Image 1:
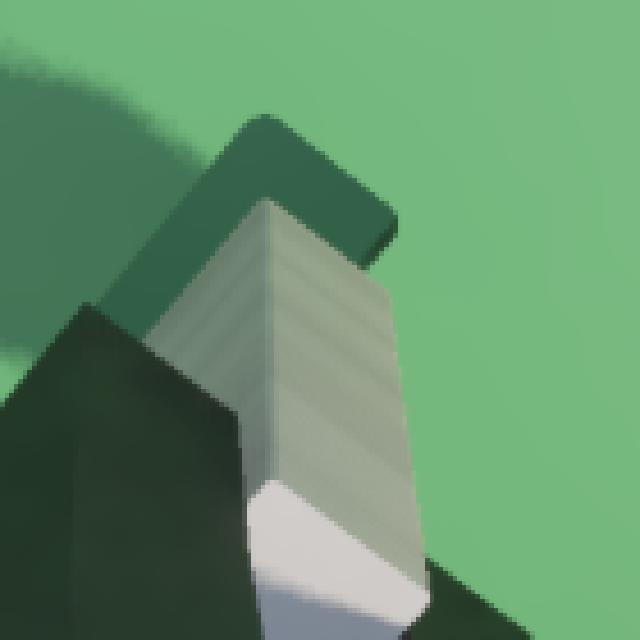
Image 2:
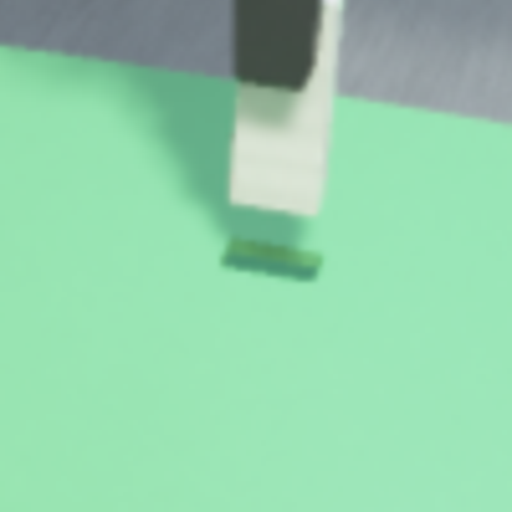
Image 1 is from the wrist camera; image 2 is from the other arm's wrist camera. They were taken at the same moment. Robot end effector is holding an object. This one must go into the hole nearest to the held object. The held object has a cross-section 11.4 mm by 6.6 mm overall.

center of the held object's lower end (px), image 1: (239, 350)
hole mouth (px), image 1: (239, 277)
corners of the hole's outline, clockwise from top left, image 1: (260, 104), (409, 221), (219, 442), (72, 333)
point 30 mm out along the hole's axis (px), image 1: (241, 557)
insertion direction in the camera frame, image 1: [0.00, -0.41, 0.91]
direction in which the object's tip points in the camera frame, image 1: [0.00, -0.41, 0.91]
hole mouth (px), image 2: (271, 260)
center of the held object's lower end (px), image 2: (277, 196)
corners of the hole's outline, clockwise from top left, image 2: (230, 237), (325, 253), (314, 283), (216, 266)
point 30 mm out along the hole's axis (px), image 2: (289, 52)
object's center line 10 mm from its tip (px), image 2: (283, 127)
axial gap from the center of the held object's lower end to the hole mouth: 9 mm
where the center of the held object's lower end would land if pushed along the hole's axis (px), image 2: (272, 260)
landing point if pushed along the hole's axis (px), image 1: (238, 276)
